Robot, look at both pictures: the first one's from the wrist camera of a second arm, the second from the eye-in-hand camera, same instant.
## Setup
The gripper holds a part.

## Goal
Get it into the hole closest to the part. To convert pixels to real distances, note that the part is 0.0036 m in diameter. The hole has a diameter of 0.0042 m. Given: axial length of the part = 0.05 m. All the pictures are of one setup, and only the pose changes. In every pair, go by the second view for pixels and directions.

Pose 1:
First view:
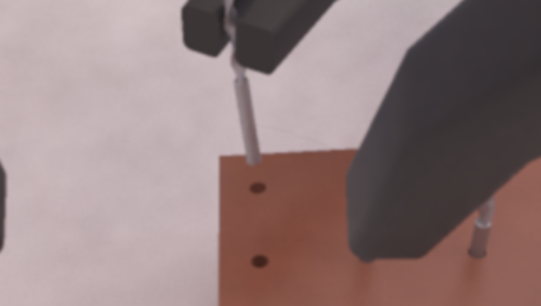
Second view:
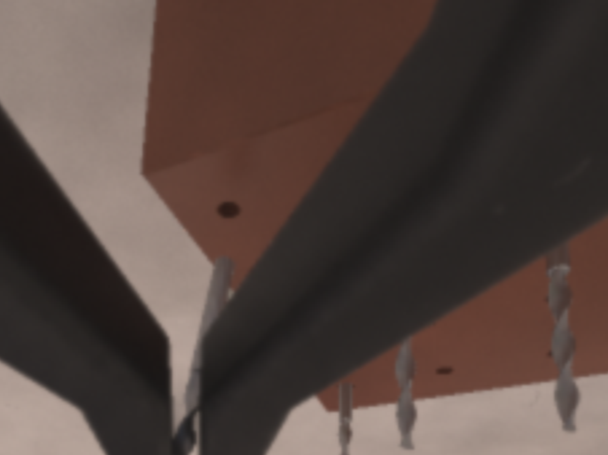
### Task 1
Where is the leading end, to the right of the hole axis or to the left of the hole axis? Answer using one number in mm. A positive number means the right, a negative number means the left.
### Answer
-0.1
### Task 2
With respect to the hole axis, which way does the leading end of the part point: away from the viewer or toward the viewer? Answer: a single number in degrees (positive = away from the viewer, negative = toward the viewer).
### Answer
4
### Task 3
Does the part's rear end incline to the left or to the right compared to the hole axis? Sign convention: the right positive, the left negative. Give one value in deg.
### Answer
-8
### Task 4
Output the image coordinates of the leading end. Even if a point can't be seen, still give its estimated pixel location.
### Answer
[225, 261]
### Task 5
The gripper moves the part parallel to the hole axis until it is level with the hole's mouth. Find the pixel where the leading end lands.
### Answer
[228, 214]

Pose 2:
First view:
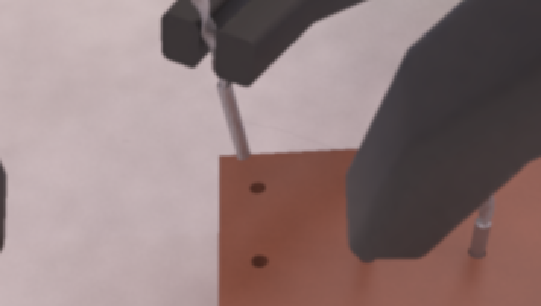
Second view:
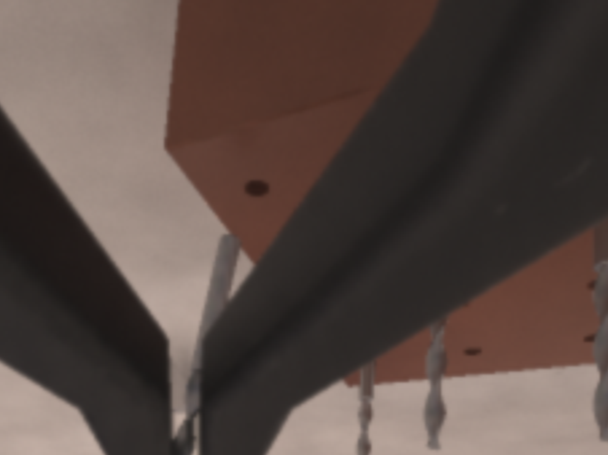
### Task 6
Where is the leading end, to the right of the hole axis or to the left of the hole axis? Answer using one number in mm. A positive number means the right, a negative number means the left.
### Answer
-3.4
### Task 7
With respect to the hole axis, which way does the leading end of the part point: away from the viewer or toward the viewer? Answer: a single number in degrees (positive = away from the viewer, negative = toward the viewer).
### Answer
-5
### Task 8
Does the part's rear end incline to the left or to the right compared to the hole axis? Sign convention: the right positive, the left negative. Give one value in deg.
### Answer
-8
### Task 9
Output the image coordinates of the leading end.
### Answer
[231, 238]
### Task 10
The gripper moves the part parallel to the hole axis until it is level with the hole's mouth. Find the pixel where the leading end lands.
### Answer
[235, 186]
